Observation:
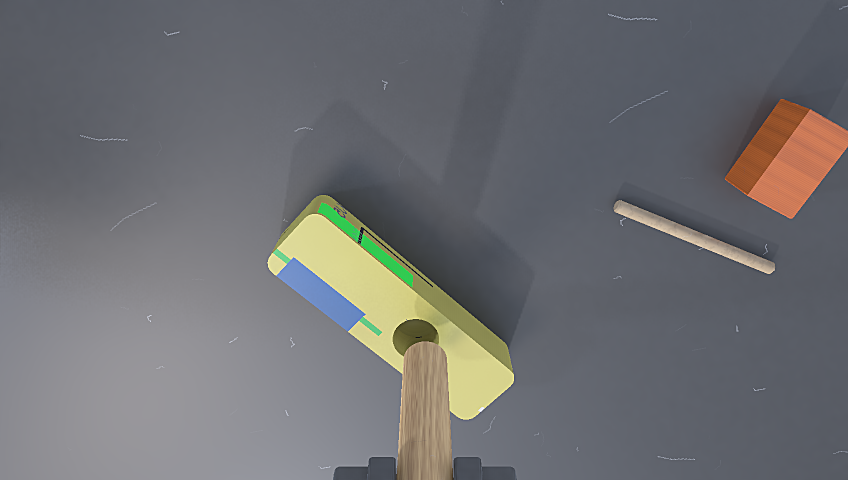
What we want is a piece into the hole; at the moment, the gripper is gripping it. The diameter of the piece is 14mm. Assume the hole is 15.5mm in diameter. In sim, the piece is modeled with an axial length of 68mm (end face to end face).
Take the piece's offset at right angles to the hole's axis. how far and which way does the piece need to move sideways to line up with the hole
3.1 mm left
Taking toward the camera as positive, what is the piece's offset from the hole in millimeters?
-2.4 mm
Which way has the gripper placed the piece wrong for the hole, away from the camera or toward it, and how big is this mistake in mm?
Away from the camera, 2.4 mm.
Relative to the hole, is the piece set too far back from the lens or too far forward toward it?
Too far back from the lens, 2.4 mm.
